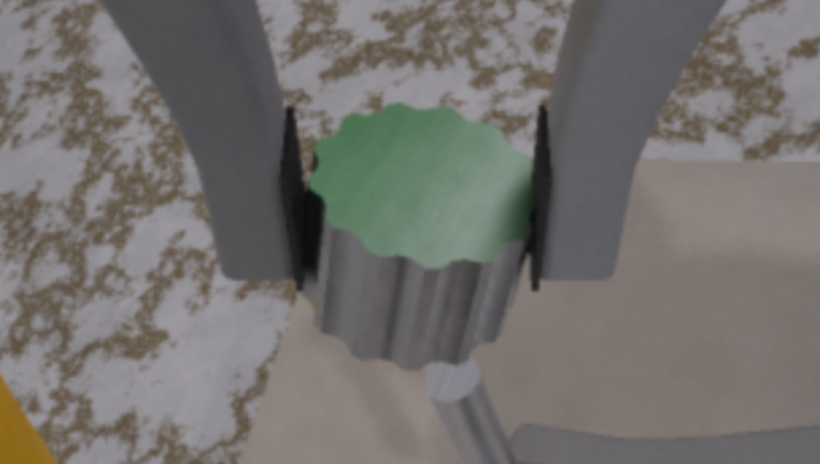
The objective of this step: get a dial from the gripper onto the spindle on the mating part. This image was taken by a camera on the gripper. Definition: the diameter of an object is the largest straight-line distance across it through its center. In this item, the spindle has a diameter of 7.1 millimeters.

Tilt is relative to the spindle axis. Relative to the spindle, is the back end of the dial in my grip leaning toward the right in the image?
Yes
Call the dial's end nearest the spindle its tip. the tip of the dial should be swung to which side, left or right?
right
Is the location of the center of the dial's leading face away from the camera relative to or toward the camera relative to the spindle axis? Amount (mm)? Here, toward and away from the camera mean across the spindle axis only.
Toward, 1.4 mm
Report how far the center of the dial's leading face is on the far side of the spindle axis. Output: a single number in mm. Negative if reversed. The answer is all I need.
-1.4
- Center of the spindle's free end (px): (452, 377)
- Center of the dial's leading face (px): (406, 285)
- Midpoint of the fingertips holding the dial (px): (417, 254)
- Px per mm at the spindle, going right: 8.1
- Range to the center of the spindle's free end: 15.2 cm
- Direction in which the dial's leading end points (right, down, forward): [-0.13, 0.62, 0.77]
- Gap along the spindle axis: 20.0 mm
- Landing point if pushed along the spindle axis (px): (451, 387)
